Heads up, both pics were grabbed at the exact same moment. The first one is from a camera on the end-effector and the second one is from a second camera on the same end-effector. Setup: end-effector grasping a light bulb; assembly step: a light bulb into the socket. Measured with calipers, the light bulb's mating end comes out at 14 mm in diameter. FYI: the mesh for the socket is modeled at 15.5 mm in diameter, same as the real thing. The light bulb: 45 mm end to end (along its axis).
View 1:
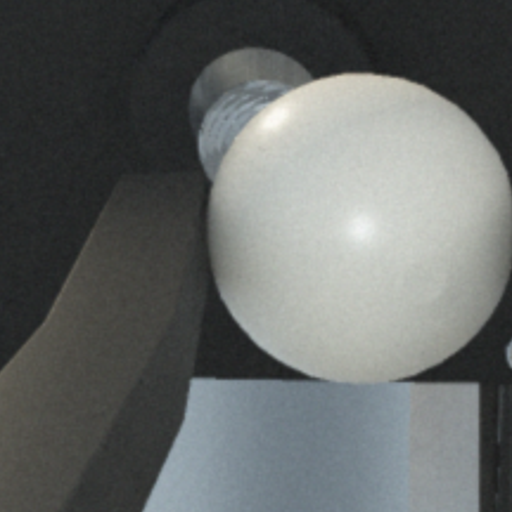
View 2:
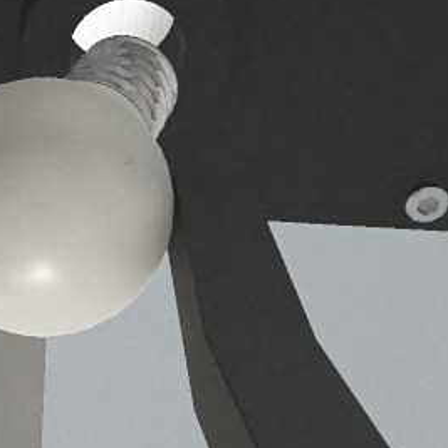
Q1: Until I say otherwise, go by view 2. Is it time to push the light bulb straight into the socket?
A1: Not yet. Tilt the light bulb's back end 21 degrees right, pivoting on its leading end. Then push it straight in.
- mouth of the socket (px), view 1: (256, 112)
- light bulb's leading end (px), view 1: (255, 137)
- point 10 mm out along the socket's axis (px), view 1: (251, 142)
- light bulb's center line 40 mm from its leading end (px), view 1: (399, 260)
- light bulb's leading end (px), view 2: (128, 81)
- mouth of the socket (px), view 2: (126, 53)
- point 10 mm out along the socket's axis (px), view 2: (131, 86)
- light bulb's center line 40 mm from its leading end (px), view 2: (12, 251)
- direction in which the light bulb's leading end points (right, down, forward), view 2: [0.43, -0.56, 0.71]
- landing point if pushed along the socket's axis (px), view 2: (124, 53)
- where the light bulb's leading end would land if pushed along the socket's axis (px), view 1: (259, 112)
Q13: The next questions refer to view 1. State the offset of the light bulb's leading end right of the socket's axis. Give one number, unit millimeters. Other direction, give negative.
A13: 0.4
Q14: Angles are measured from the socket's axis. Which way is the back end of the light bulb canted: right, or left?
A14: It's canted right.
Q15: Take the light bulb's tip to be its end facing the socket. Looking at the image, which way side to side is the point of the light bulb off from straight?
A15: Left
